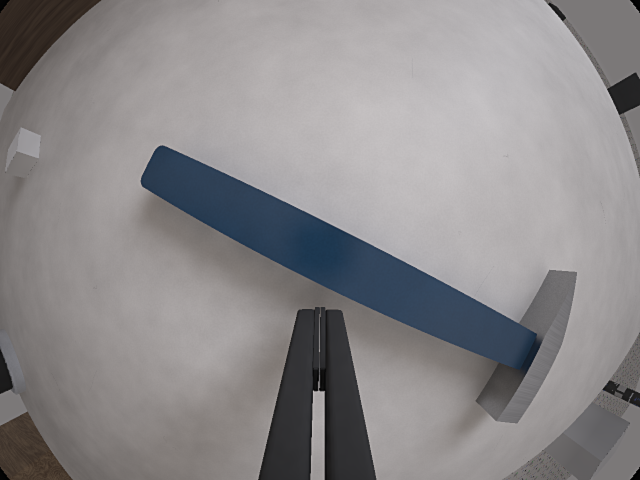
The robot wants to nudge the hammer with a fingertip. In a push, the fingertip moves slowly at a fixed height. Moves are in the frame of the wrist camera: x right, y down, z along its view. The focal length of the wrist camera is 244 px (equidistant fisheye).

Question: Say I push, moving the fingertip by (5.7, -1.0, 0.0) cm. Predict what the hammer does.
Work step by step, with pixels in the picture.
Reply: The push goes from (319, 320) to (456, 289).
In the picture, it goes mostly right.
The center of mass is at (515, 351).
The push's line passes above the center of mass.
Pushing right, above the center of mass, turns it clockwise.
Answer: It slides, and turns clockwise by about 20° (seen from above).

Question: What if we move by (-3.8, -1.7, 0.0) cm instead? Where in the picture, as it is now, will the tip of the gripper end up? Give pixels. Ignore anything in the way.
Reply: (221, 274)

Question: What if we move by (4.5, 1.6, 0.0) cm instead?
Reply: (425, 349)
